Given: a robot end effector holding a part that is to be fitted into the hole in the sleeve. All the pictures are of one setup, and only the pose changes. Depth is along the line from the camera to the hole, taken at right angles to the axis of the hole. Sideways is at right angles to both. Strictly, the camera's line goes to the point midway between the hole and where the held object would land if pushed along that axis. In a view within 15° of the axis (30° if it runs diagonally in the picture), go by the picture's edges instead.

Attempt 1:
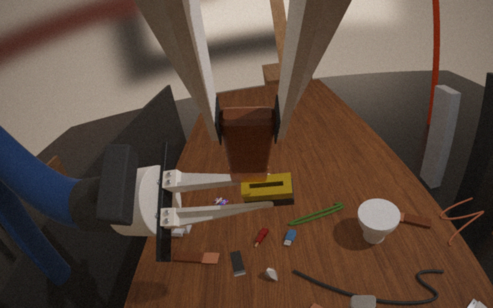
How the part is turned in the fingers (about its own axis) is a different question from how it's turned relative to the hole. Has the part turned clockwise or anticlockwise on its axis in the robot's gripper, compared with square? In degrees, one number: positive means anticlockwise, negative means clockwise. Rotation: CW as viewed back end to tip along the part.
0

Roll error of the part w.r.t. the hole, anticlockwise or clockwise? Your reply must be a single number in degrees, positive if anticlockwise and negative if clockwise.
-1
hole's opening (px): [266, 184]

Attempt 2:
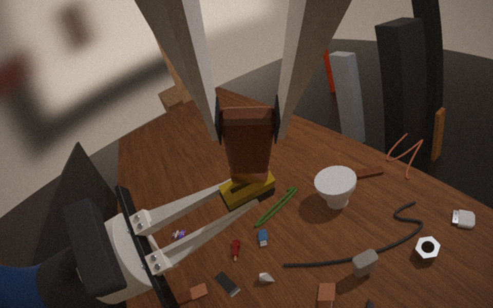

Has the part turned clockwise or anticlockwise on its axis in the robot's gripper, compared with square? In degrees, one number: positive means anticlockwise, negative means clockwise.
0

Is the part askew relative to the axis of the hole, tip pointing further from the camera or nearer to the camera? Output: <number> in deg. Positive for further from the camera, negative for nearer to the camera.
0

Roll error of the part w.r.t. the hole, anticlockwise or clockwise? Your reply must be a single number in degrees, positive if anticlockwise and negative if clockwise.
-28
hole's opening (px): [246, 183]

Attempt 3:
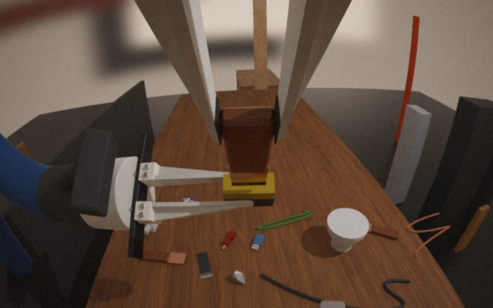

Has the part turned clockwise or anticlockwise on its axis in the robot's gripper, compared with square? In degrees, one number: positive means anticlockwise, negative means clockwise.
0

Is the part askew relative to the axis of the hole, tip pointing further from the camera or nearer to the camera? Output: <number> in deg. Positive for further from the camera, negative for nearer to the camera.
0

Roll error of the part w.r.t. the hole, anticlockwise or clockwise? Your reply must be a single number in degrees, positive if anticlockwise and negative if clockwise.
0
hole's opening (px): [248, 183]

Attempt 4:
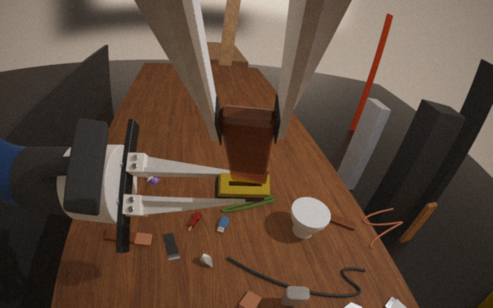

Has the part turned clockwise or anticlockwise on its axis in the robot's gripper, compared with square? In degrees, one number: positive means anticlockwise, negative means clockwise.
-8

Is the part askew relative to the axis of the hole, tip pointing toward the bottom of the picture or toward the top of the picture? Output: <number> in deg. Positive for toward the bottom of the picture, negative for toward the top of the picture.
6

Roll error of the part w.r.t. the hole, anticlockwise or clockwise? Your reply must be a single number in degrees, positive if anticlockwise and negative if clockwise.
-8
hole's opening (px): [245, 183]
